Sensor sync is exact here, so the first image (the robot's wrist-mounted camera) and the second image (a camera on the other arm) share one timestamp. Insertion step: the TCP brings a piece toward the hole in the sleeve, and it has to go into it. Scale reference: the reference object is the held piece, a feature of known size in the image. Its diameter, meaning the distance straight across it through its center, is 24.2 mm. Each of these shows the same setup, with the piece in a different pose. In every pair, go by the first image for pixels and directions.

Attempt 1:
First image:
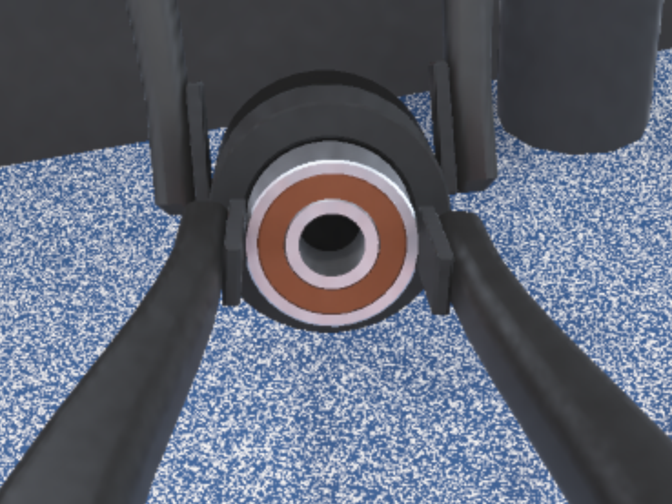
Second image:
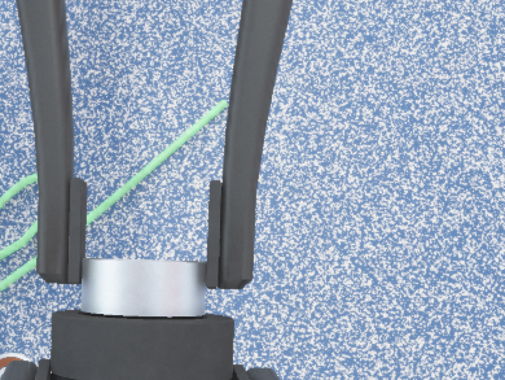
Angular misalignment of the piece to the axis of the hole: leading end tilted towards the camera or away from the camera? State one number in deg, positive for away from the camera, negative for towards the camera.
0
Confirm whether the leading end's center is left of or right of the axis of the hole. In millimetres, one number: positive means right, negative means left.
0.0
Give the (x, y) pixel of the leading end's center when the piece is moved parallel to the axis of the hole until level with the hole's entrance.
(328, 220)

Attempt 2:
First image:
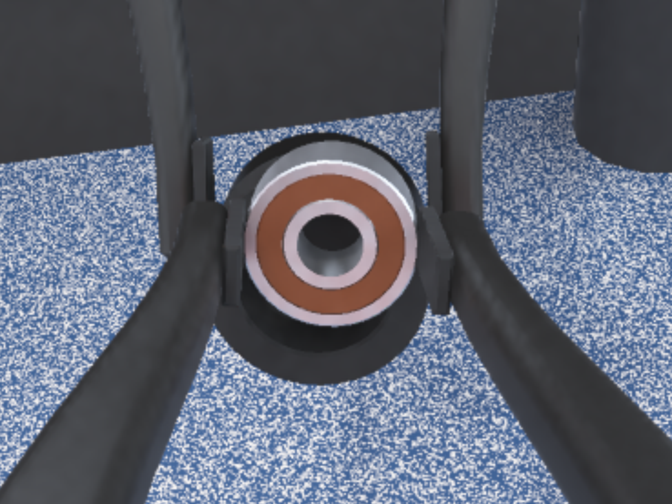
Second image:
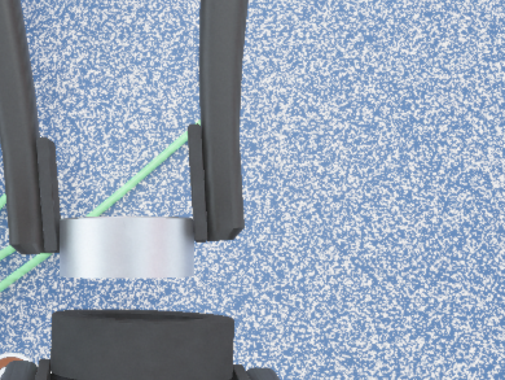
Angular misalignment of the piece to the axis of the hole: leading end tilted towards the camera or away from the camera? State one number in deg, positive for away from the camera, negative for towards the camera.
1
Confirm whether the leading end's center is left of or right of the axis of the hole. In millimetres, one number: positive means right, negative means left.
1.0
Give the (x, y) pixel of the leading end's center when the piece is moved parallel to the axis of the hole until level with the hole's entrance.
(335, 204)
